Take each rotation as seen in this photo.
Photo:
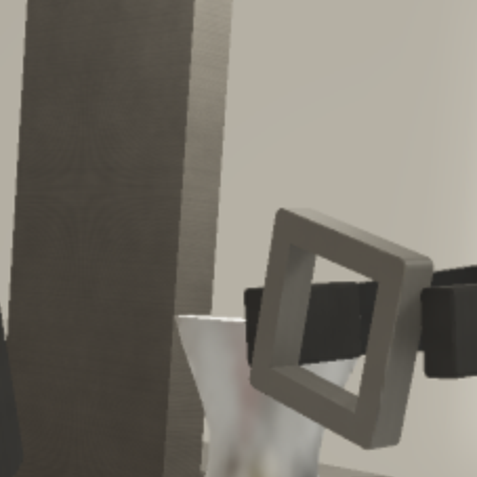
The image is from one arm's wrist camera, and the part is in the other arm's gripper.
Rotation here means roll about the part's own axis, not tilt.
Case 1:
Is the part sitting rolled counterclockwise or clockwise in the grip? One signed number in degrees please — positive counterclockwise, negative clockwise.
-17
